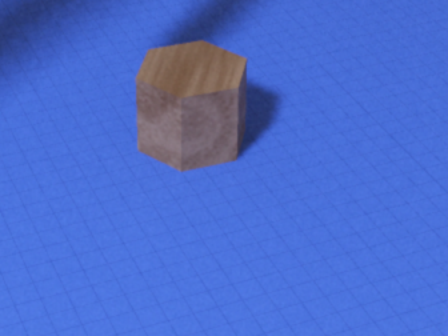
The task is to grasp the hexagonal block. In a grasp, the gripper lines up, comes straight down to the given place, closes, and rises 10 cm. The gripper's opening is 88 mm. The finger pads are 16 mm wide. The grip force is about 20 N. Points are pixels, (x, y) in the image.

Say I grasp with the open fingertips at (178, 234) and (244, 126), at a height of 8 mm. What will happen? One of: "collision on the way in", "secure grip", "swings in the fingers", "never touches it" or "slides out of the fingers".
collision on the way in
